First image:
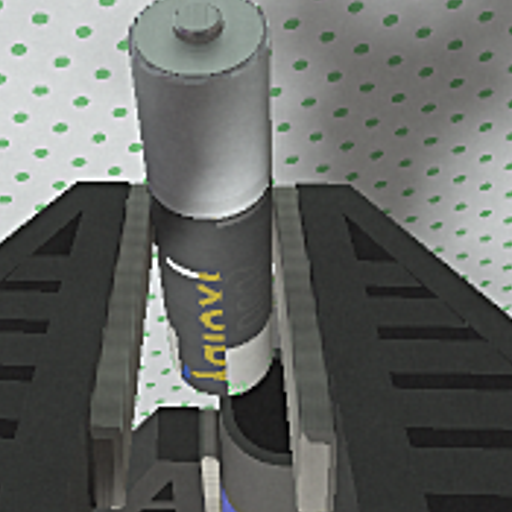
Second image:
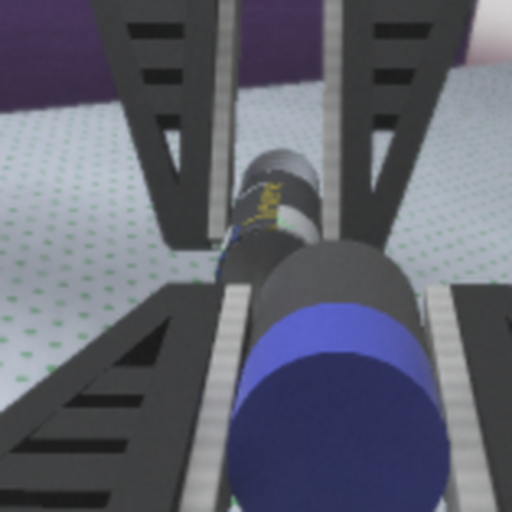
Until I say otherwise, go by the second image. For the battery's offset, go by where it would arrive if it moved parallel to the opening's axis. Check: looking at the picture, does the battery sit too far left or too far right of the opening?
Too far left
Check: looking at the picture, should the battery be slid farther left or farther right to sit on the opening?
Farther right
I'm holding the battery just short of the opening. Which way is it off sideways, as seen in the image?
Left.
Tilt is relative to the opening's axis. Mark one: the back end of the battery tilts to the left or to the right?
left
